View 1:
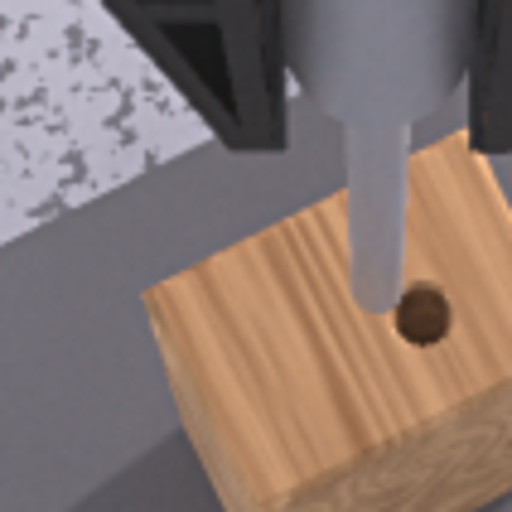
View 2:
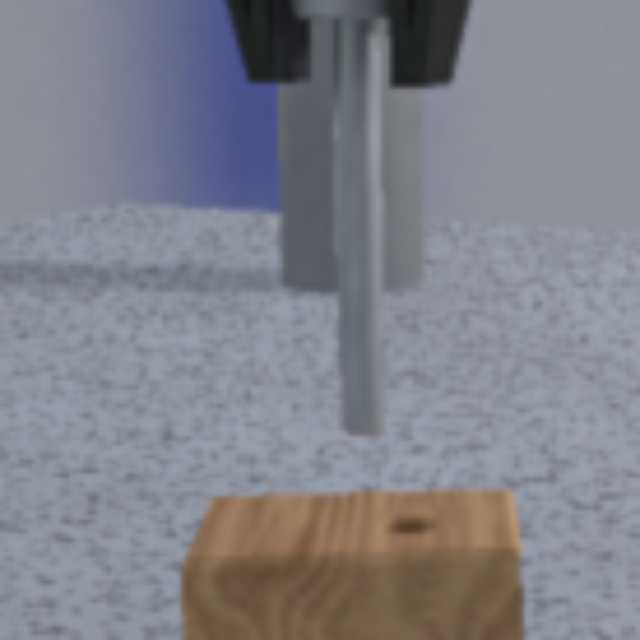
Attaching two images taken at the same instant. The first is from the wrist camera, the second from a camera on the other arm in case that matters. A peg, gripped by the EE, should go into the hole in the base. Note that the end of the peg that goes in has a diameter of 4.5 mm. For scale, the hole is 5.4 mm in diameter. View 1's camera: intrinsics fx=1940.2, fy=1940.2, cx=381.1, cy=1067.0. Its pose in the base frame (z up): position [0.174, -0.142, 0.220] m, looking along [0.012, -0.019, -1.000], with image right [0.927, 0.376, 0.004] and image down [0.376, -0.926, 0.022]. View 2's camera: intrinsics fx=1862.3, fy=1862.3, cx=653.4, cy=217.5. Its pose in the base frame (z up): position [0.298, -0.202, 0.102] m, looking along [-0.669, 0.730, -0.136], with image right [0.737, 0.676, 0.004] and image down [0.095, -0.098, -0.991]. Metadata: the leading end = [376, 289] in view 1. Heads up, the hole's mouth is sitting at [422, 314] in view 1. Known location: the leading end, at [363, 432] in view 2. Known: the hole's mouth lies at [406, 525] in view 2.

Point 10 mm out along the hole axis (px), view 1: [425, 271]
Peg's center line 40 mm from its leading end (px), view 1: [378, 54]
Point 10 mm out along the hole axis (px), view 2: [405, 430]
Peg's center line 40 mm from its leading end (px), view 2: [356, 41]
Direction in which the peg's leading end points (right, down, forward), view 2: [0.00, 0.99, 0.14]
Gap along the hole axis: 9.8 mm
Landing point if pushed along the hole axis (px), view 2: [364, 524]
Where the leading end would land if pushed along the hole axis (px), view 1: [376, 330]
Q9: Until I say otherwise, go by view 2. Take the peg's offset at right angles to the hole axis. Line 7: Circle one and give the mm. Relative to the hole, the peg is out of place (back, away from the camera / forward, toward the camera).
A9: Back, away from the camera, 0.8 mm
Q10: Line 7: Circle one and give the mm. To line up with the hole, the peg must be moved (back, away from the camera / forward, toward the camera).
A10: Forward, toward the camera, 0.8 mm
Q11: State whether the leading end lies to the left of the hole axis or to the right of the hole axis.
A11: Left
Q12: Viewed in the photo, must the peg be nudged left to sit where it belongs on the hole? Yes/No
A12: No
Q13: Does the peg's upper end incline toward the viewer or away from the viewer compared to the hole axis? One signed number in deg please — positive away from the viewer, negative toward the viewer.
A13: 0.0
